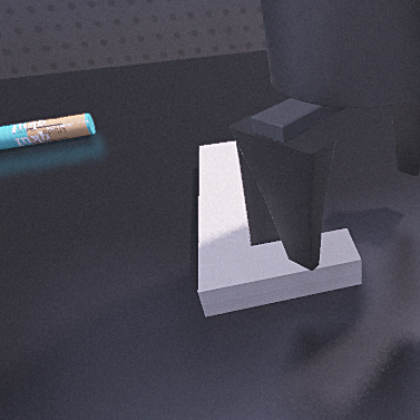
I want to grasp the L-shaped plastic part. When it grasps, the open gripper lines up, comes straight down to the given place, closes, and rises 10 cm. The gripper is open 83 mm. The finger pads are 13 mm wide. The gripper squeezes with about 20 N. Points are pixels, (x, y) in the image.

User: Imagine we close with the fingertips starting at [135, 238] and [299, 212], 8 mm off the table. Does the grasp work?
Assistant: Yes
